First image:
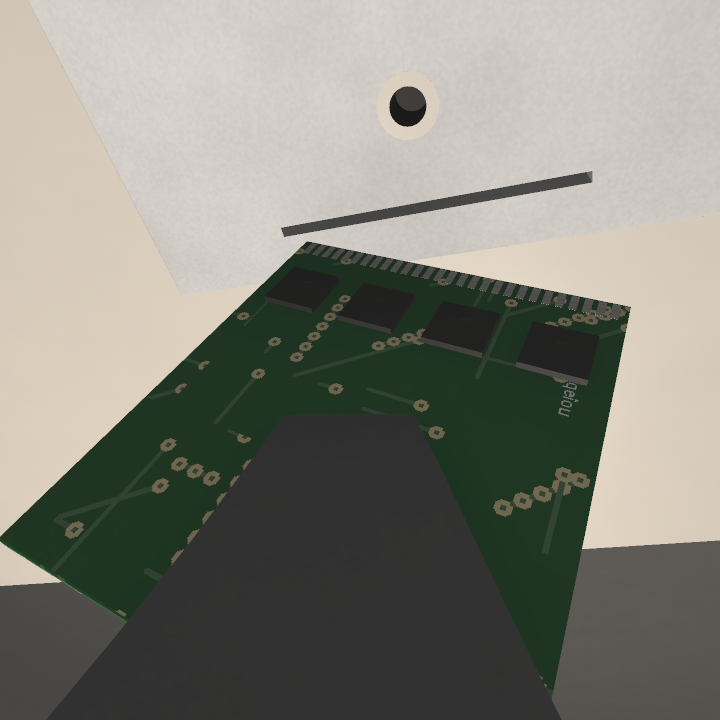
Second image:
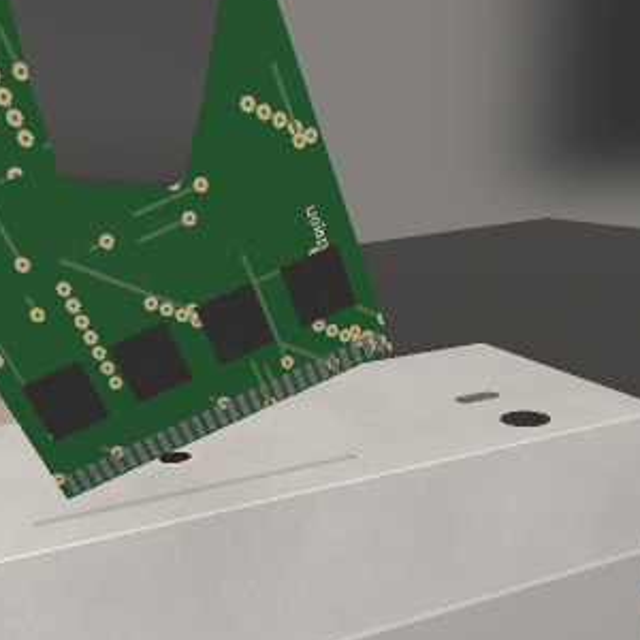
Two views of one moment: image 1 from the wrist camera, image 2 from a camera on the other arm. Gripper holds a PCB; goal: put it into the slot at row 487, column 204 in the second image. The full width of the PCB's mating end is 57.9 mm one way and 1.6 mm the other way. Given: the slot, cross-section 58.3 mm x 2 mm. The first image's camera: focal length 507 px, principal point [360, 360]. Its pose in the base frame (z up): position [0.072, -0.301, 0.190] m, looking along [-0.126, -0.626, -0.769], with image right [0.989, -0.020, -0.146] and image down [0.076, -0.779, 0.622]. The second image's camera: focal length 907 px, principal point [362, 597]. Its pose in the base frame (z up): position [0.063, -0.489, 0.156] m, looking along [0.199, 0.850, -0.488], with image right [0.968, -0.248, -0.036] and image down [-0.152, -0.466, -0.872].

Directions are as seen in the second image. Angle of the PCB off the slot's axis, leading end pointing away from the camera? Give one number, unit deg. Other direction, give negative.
7
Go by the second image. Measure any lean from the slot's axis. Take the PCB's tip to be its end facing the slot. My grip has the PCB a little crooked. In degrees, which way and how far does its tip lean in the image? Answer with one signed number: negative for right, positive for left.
-18°
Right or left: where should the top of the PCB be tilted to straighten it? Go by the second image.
right
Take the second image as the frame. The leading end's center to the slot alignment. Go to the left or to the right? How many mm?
left, 6 mm
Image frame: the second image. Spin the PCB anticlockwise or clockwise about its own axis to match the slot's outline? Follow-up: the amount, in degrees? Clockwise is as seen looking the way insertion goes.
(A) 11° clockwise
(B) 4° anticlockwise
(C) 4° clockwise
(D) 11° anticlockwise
D
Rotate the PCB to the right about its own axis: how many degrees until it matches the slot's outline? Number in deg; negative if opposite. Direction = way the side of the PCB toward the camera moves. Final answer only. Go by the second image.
11
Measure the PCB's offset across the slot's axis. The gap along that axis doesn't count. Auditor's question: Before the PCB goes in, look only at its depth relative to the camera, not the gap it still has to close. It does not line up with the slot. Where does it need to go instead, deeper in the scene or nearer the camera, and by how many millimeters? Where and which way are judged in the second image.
Deeper in the scene, 6 mm
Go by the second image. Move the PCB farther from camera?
Yes
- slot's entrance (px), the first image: [425, 206]
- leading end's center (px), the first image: [449, 273]
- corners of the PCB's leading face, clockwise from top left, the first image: [311, 241], [624, 304], [621, 313], [312, 248]
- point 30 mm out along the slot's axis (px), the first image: [415, 288]
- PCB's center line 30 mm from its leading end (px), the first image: [375, 389]
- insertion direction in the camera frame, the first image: [0.15, -0.62, 0.77]
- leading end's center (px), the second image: [231, 422]
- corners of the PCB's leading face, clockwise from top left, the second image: [72, 493], [385, 348], [388, 352], [72, 498]
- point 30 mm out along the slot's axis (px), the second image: [181, 311]
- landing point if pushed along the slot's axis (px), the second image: [239, 497]
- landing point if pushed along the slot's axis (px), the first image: [449, 239]
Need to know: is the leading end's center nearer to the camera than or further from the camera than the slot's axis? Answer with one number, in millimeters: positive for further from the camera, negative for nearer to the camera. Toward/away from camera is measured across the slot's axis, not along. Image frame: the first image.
7
